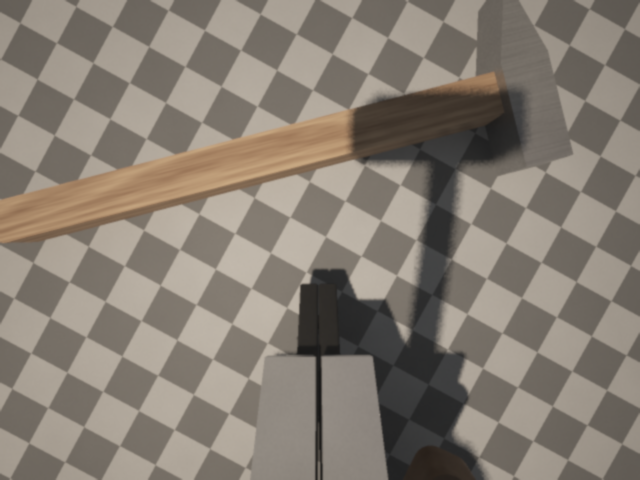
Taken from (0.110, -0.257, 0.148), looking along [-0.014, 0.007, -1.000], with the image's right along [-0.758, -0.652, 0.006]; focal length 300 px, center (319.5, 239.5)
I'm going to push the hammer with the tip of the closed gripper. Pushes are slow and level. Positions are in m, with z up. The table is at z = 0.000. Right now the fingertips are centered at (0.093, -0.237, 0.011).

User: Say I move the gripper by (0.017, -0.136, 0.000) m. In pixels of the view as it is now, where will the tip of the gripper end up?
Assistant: (485, 39)

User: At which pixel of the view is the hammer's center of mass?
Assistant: (472, 108)

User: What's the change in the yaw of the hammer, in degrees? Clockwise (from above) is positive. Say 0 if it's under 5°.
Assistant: 47

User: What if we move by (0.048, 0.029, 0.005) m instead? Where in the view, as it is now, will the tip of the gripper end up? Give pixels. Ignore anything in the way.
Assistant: (192, 273)

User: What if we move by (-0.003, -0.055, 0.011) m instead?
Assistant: (409, 203)

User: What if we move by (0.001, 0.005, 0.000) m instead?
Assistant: (308, 299)

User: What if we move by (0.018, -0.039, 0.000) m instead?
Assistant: (344, 200)
